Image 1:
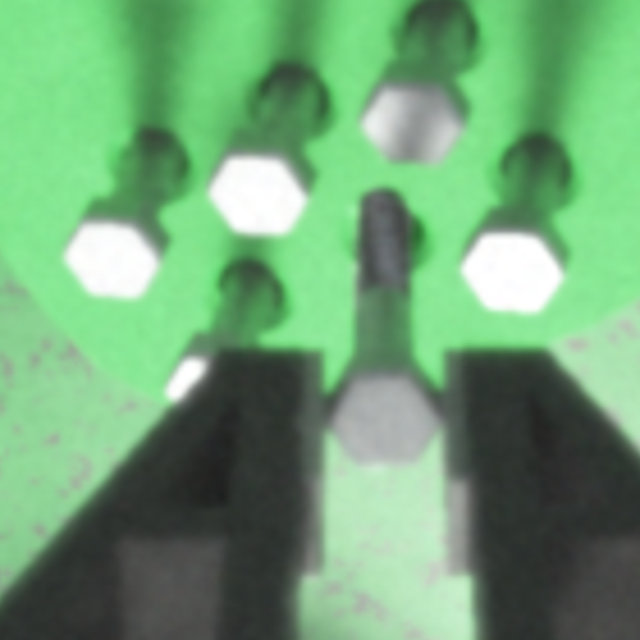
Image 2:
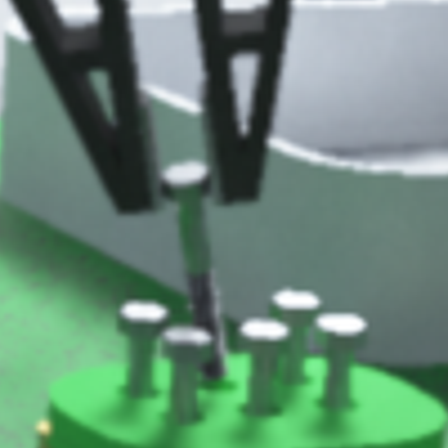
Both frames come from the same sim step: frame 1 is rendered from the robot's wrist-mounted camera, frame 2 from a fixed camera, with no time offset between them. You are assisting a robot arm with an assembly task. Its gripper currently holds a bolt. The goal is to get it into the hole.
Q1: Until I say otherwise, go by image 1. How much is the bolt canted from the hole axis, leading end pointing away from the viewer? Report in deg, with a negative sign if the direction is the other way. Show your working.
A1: Leading end at [382, 210]
30 mm back along its center line: [384, 415]
If it were straight, that would be at [293, 497]
The difference has a component of 93.0 px toward the viewer
At about 13.04 px/mm, that's 93.0 / 13.04 = 7.1 mm
Its rear end leans asin(7.1 / 30) = 14° that way, so its leading end points away from the viewer
Answer: +14
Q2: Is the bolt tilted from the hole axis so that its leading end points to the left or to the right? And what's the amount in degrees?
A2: Left, 7 deg
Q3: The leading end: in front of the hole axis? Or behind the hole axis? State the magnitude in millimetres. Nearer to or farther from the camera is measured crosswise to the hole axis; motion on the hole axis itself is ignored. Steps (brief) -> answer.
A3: Image 1: leading end at [382, 210], hole at [388, 236]
Image 2: leading end at [214, 375], hole at [215, 385]
Let g be the gap along the axis, d the offset away from image 1's camera, and s the offset to the right in image 1
s ≈ -0.9 mm
In image 1 it looks -1.6 mm out along the axis: 0.6 g + 0.8 d = -1.6
In image 2 it looks 1.3 mm out along the axis: 0.96 g + 0.27 d + 0.08 s = 1.3
Solving: g = 2.5 mm, d = -3.9 mm
Answer: In front, 3.9 mm
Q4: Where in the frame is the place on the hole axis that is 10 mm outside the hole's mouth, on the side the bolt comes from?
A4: [361, 322]
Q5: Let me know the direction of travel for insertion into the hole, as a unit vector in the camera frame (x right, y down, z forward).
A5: [0.20, -0.46, 0.86]
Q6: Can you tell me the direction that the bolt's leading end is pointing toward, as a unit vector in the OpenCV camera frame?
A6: [0.02, -0.28, 0.96]
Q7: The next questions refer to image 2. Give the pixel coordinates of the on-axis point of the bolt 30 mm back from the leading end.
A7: [185, 178]
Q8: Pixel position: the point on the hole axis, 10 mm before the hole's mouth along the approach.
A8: [220, 315]
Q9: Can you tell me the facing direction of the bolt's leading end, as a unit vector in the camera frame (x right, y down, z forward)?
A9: [0.16, 0.93, 0.34]
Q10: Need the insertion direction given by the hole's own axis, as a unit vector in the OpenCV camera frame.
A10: [-0.04, 0.98, 0.18]
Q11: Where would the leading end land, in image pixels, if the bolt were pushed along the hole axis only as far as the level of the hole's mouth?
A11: [213, 392]
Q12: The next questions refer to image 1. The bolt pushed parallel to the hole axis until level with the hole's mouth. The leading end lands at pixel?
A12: [388, 190]
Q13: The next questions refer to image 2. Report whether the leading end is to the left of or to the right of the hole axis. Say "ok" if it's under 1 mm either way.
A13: ok
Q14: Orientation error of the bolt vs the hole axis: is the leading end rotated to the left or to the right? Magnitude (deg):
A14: Right, 11 deg
